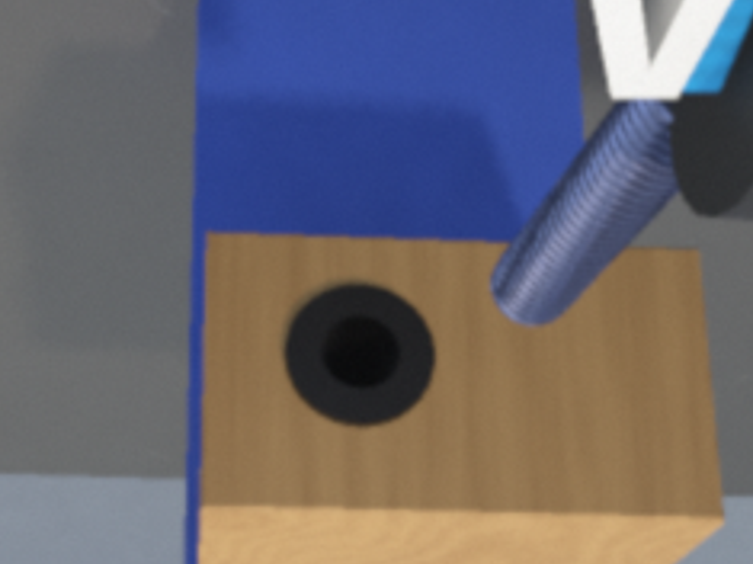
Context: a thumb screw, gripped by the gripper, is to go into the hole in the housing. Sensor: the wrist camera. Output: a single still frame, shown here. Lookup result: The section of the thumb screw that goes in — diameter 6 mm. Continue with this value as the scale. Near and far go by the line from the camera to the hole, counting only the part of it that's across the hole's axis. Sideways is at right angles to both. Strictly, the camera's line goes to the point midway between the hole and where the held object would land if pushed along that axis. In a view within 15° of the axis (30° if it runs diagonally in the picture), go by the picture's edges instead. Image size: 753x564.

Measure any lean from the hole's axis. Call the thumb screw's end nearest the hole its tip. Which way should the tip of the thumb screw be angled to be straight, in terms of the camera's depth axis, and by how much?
Toward the camera, 4°

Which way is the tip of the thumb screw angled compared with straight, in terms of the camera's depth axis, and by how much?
Away from the camera, 4°

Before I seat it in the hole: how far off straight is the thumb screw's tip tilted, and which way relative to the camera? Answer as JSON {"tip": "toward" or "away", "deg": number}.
{"tip": "away", "deg": 4}

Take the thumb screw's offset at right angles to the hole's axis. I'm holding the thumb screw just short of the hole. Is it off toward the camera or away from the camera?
It's off toward the camera.

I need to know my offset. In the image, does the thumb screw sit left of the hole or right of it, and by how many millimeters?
Right of it, 10 mm

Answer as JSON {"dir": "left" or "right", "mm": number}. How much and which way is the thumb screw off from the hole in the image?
{"dir": "right", "mm": 10}

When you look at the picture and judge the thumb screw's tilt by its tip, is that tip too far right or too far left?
The tip is too far left.

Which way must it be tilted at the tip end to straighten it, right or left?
right
